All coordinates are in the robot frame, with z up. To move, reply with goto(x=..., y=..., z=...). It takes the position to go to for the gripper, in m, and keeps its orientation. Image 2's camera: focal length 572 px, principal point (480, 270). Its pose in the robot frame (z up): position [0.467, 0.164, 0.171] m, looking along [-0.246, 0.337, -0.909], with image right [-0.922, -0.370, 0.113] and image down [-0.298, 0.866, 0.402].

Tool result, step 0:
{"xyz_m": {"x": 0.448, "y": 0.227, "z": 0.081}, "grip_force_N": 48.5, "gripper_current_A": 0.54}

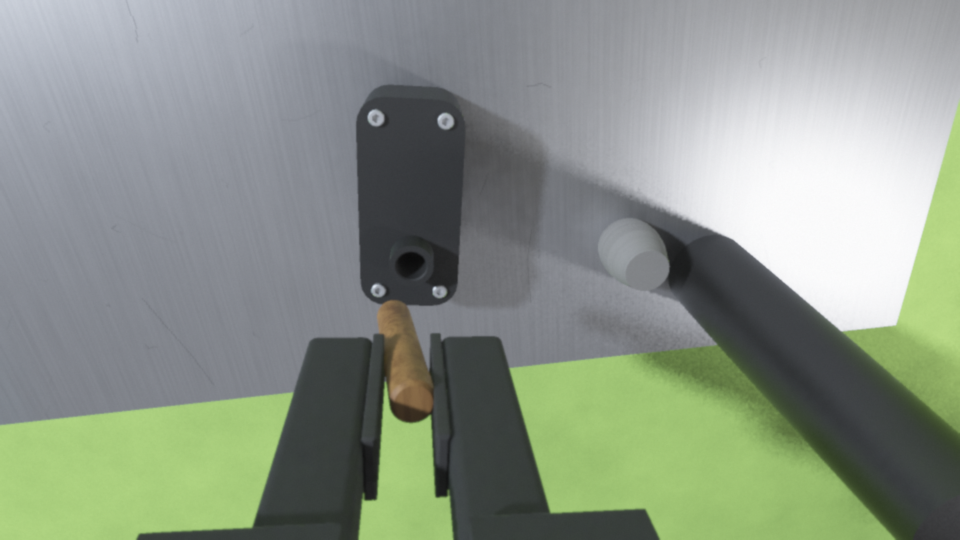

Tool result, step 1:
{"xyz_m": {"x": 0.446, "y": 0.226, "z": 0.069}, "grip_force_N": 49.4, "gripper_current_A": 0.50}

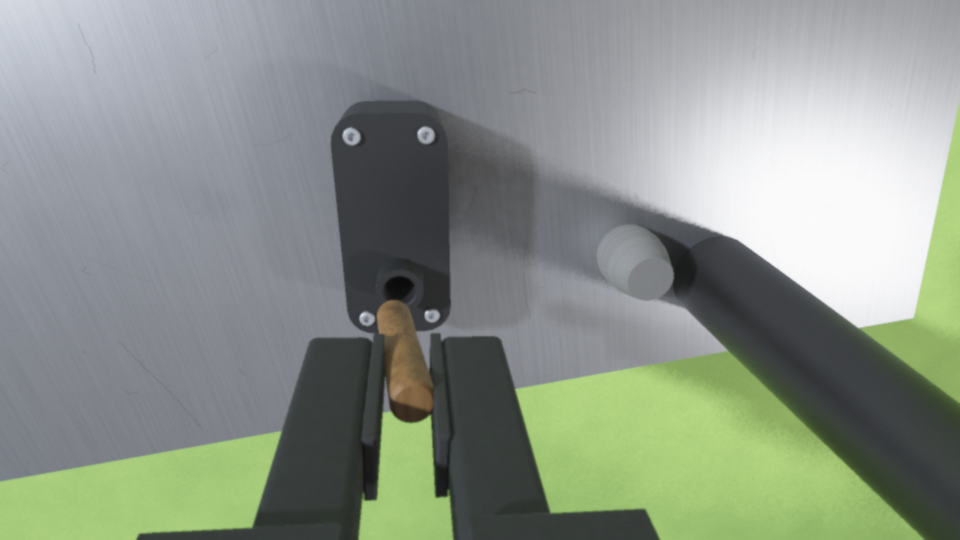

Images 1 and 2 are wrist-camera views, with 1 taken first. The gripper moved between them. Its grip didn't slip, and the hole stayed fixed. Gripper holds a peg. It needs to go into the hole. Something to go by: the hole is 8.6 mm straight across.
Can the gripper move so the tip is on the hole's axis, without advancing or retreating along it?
goto(x=0.445, y=0.225, z=0.069)

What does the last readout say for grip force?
49.4 N

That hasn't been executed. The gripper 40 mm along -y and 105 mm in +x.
goto(x=0.551, y=0.186, z=0.069)

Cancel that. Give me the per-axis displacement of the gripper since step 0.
{"x": -0.002, "y": -0.001, "z": -0.012}

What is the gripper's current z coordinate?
0.069
